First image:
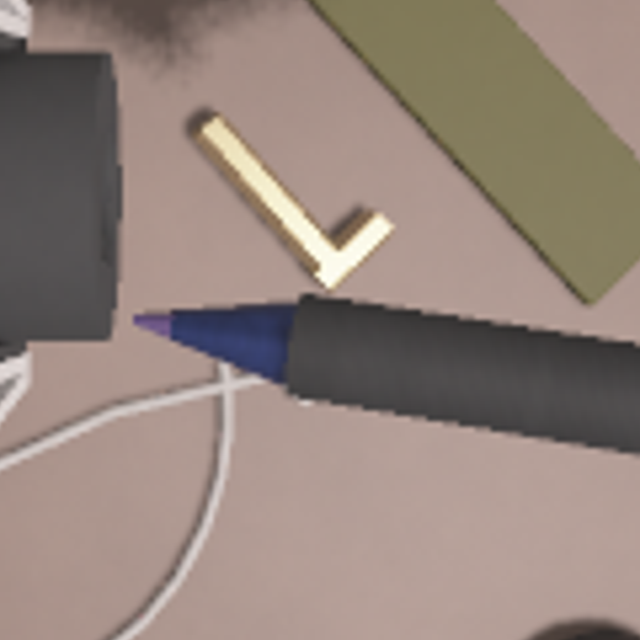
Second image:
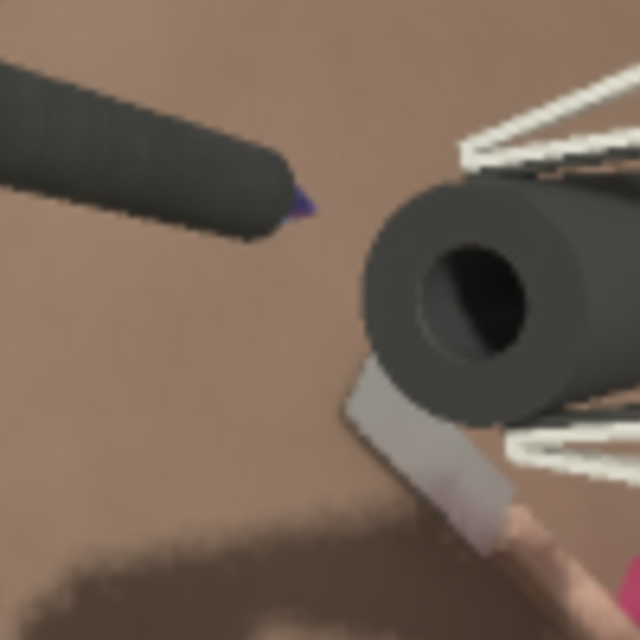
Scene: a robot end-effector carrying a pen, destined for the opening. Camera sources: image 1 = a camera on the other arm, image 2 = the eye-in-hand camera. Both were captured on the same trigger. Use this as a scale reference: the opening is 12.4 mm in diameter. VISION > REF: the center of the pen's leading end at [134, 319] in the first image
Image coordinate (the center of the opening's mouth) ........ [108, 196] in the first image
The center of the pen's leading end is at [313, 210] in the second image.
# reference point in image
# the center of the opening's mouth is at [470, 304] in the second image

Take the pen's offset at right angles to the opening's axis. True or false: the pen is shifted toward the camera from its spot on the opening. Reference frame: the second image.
False

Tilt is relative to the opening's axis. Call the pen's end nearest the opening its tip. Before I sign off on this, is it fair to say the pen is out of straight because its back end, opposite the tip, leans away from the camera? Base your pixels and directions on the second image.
No

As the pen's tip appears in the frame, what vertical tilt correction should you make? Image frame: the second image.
Tip tilted up

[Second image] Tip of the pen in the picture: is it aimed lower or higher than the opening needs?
lower
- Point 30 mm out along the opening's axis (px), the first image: [439, 197]
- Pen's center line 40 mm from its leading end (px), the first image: [533, 382]
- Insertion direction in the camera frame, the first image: [-1.00, 0.00, 0.10]
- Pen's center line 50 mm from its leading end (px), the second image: [96, 150]
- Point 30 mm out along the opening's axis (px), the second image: [328, 328]
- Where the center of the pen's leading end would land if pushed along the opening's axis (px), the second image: [317, 209]
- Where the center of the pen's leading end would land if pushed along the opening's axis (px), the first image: [124, 319]

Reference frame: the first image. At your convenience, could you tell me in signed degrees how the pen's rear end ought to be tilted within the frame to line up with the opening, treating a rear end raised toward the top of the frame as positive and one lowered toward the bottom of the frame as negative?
+8°

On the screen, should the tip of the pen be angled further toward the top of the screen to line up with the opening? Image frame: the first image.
No
